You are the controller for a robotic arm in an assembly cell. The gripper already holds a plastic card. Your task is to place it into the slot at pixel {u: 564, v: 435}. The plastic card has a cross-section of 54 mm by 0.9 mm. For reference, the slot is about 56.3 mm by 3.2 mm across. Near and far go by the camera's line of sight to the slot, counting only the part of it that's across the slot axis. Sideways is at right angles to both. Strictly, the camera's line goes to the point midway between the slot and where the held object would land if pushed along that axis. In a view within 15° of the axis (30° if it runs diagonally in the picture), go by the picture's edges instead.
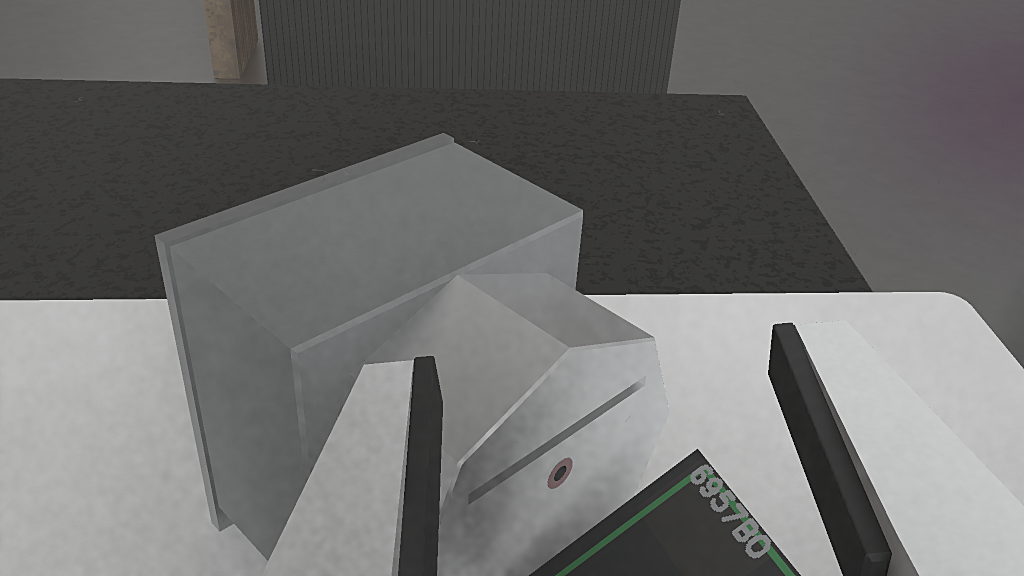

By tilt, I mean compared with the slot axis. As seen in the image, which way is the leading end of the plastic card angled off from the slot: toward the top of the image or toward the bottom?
top
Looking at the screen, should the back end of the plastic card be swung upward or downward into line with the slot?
upward
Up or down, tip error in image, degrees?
Up 16°
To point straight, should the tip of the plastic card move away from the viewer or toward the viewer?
toward
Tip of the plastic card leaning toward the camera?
No
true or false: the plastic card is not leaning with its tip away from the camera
false
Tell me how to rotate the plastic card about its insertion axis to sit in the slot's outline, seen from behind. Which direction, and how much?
Clockwise, 33 degrees
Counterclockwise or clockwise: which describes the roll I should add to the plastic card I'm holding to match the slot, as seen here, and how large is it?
Clockwise, 33°.
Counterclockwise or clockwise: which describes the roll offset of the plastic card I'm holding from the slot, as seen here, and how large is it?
Counterclockwise, 33°.
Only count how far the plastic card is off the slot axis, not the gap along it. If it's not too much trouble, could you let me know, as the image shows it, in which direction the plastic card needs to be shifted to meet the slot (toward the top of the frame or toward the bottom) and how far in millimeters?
Toward the top of the frame, 10.6 mm
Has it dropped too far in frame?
Yes
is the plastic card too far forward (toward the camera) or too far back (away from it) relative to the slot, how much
too far back, 12.7 mm
